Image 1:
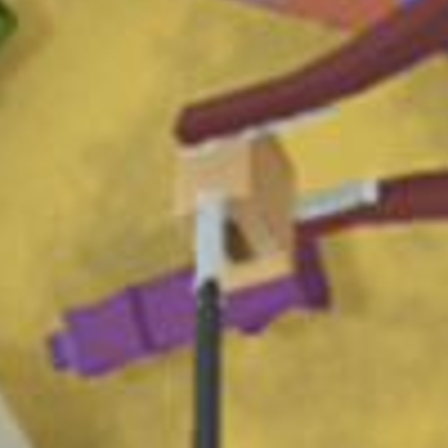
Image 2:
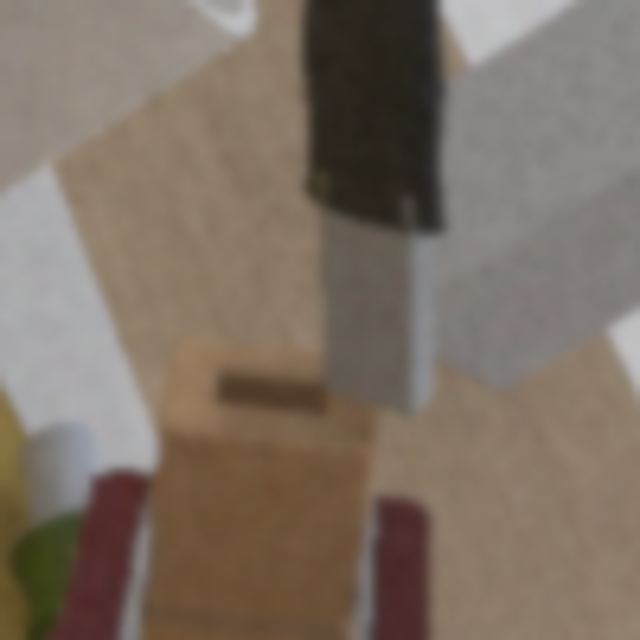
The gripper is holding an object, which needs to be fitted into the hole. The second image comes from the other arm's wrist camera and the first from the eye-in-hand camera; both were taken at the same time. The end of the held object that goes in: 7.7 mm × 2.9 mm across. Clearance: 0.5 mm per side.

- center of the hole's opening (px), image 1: [233, 244]
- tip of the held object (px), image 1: [209, 208]
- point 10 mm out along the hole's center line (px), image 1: [230, 295]
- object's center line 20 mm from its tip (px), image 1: [207, 326]
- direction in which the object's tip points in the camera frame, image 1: [-0.01, -0.74, 0.67]
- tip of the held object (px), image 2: [378, 394]
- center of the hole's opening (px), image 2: [273, 390]
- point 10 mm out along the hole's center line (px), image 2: [285, 282]
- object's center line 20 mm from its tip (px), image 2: [374, 169]
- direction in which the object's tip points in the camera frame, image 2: [0.01, 0.88, 0.48]
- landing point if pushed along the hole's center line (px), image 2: [377, 401]
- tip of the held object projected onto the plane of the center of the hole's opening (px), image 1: [209, 205]

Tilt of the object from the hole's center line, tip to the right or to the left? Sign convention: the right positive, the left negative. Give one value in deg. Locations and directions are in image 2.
7.3

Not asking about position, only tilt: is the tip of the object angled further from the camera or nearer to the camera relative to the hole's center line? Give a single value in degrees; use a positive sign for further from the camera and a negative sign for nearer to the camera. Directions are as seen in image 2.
-0.1

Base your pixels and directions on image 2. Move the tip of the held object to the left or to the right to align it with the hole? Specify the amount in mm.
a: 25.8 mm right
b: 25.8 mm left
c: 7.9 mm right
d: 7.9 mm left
d

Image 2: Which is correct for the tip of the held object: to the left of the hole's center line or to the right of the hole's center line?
right

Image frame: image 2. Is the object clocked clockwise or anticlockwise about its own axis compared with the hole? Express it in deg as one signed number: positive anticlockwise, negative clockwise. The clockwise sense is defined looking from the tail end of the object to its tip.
-28.7

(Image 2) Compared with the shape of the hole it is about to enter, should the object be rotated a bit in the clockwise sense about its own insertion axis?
No
